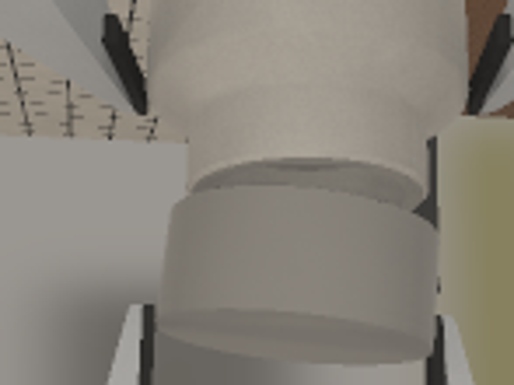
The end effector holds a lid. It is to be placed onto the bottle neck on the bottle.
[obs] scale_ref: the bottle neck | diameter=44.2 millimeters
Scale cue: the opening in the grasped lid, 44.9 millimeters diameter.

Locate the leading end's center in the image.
(304, 230)

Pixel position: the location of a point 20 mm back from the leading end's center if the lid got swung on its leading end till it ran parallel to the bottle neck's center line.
(304, 338)

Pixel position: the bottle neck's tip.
(307, 198)

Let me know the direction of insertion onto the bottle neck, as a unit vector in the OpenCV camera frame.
[0.00, -0.97, 0.26]

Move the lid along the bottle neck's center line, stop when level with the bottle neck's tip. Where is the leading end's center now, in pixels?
(304, 204)

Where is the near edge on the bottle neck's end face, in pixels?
(307, 157)

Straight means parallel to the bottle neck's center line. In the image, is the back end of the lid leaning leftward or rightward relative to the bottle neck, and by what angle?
Leftward, 5°

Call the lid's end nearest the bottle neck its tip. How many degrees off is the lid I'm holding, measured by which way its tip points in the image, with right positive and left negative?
5°

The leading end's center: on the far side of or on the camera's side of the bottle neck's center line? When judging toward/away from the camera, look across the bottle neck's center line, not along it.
far side

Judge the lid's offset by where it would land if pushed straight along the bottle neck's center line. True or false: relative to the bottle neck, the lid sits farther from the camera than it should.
True

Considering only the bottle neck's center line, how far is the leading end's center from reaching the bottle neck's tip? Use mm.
5.2 mm

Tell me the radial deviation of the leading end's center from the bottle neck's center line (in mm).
3.4 mm
